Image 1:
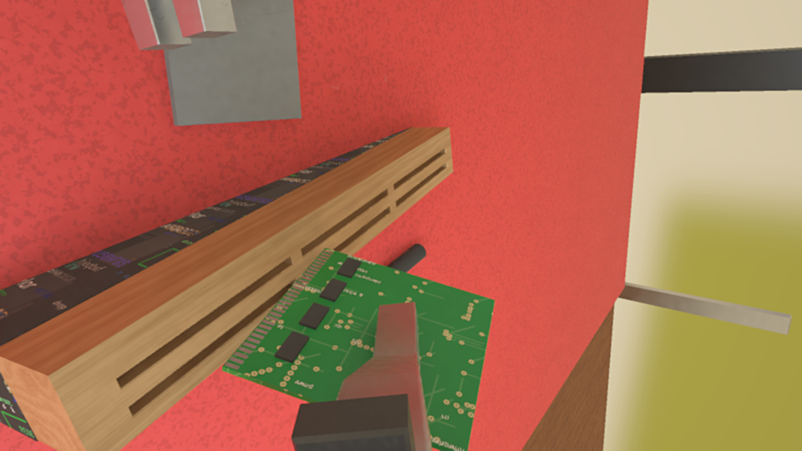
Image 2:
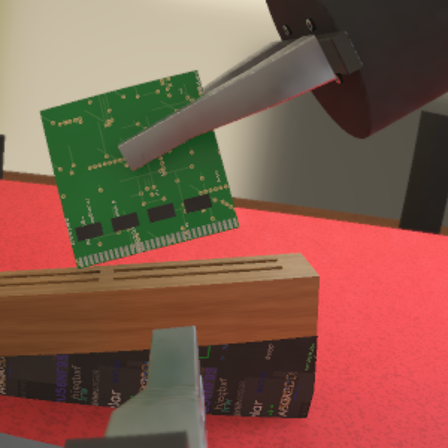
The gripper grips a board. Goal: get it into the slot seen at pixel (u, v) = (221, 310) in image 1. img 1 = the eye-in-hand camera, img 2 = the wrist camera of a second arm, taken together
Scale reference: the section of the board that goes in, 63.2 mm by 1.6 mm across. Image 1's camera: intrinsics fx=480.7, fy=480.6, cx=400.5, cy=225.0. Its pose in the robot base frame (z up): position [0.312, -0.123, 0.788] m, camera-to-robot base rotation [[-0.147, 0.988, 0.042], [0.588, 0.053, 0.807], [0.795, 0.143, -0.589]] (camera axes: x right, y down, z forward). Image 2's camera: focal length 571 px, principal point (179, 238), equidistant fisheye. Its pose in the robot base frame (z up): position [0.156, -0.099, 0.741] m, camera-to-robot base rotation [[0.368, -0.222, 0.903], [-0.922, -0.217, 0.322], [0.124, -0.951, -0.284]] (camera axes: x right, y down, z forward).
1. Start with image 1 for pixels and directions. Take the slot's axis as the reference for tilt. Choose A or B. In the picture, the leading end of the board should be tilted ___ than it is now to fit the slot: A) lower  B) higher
A
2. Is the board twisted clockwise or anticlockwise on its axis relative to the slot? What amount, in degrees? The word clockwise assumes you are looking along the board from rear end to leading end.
0°
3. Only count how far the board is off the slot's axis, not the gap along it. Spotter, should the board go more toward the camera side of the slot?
Yes
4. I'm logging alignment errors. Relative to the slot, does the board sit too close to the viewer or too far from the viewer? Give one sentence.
It sits too far from the viewer.
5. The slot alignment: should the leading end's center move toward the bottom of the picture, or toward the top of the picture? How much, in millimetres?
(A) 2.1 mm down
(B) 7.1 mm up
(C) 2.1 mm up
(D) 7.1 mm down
D
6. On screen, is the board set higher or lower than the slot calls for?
higher
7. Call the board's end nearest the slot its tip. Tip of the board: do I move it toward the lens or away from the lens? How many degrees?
Away from the lens, 20°
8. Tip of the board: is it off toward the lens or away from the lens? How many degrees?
Toward the lens, 20°
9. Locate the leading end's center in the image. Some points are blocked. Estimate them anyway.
(282, 297)
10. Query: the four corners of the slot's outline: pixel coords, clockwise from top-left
(117, 378), (291, 256), (293, 264), (121, 388)
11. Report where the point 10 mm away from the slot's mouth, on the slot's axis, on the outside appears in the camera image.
(247, 316)
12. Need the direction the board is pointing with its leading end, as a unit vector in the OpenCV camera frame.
[-0.95, -0.28, 0.16]
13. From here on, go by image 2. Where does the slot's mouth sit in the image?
(198, 273)
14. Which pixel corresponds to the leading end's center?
(158, 248)
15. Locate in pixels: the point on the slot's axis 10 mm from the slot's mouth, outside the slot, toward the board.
(197, 248)
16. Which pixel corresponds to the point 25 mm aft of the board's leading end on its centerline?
(141, 184)
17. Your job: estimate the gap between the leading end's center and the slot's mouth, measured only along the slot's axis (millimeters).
9.9
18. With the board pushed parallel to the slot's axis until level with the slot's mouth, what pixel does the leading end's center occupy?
(159, 273)
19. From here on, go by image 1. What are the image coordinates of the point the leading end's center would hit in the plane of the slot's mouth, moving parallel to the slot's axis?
(258, 293)
